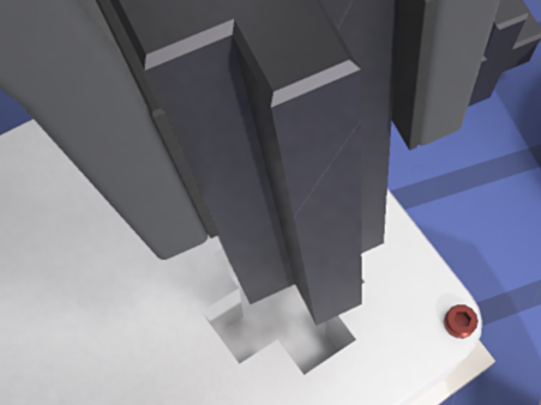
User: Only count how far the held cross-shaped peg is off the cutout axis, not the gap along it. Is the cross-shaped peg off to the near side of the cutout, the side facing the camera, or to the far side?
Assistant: far

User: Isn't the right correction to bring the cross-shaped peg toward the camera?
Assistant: Yes

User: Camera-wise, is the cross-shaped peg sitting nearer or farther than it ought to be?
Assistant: farther

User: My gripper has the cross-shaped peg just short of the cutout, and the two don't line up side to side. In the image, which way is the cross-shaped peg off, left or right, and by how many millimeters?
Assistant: Right, 3.3 mm

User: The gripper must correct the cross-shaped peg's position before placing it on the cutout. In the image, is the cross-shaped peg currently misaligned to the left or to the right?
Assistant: To the right

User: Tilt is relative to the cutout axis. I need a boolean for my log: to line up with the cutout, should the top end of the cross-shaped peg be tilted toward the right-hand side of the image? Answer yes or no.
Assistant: yes

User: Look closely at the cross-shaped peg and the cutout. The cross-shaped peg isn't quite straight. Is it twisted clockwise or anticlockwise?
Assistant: clockwise

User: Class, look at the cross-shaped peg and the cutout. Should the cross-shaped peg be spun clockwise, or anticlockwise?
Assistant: anticlockwise

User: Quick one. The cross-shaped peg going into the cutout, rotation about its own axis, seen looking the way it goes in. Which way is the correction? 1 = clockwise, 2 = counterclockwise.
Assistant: 2
